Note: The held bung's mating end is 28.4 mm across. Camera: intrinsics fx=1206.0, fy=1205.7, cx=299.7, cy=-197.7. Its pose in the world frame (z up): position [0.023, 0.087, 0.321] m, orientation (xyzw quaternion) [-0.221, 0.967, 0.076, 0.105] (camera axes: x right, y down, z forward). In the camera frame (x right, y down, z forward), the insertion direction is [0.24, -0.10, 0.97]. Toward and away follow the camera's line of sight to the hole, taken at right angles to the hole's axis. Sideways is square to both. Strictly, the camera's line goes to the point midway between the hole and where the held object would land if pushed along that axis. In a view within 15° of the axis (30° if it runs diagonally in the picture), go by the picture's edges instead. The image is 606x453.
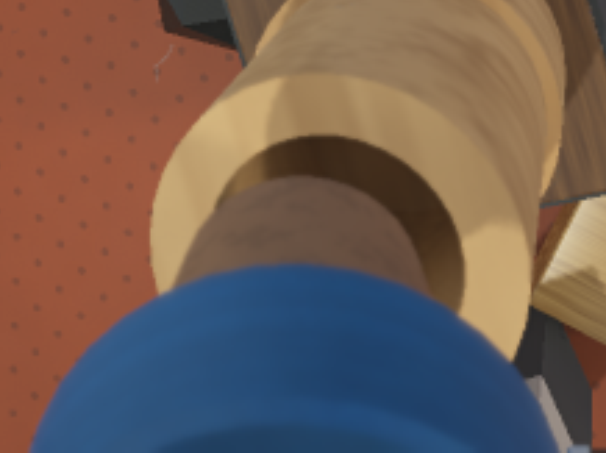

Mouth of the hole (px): (333, 262)
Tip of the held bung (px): (301, 291)
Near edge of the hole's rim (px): (385, 150)
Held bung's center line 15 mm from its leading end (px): (298, 385)
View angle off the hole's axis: 29.2°
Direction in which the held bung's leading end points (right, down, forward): [0.02, -0.14, 0.99]
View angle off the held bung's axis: 30.1°
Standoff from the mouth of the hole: 1.45 cm
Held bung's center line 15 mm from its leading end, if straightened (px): (260, 377)
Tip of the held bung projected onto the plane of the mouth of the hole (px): (332, 226)
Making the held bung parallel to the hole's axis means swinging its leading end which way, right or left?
Right
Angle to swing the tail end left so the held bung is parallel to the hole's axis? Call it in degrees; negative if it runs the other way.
12.4
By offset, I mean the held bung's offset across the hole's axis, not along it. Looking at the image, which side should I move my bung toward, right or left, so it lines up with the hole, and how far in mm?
Right, 1.7 mm
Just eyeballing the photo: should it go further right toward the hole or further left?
It should go further right.
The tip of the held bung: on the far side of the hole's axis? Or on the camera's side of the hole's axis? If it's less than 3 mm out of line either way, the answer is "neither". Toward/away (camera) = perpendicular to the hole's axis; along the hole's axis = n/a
Camera's side
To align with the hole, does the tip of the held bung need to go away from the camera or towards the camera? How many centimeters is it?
0.38 cm away
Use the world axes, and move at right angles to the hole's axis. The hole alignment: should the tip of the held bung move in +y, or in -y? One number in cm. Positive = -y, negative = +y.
-0.37
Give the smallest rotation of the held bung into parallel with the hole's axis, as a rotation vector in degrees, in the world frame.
[-3, 12, 0]
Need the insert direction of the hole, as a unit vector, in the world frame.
[0.00, 0.00, -1.00]
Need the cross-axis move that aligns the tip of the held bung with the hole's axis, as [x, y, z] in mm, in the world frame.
[-1.8, 3.7, 0.0]
